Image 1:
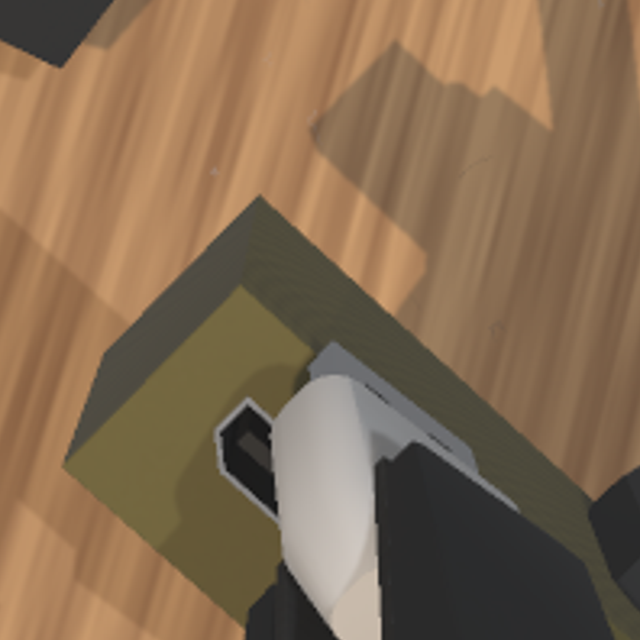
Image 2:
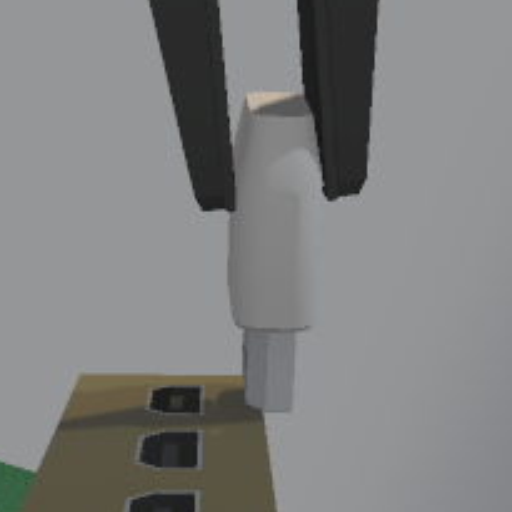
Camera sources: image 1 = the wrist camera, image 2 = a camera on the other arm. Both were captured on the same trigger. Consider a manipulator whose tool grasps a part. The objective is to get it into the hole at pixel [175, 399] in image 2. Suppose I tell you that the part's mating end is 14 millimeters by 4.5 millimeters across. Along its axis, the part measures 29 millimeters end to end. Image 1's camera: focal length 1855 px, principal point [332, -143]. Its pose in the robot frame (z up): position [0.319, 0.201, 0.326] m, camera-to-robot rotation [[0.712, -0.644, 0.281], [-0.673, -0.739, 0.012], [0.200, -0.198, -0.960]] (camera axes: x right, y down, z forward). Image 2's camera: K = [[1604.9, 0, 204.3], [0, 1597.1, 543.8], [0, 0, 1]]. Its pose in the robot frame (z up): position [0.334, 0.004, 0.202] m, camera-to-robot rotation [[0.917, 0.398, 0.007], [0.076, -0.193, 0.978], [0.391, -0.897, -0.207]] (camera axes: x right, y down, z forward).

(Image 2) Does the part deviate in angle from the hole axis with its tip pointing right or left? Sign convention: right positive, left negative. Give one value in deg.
-1
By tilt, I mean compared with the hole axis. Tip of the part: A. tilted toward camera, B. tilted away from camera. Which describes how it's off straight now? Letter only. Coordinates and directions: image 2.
B
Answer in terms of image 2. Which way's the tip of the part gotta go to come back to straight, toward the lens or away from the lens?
Toward
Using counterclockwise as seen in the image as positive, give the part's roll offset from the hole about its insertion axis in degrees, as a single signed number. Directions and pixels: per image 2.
2
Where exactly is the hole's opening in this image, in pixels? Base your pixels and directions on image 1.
[295, 489]
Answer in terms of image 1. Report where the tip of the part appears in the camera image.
[382, 414]
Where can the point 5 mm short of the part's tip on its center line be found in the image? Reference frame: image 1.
[390, 448]
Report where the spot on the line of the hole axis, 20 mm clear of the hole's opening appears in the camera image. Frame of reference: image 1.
[281, 634]
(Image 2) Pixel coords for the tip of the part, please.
[265, 390]
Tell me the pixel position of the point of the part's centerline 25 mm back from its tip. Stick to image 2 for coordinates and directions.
[276, 145]
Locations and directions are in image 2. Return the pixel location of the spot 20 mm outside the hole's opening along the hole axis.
[174, 203]
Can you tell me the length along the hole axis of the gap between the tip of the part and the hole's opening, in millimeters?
1.0 mm
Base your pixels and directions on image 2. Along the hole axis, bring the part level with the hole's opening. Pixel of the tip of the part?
[265, 400]
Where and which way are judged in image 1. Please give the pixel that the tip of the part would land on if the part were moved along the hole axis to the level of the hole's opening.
[382, 408]
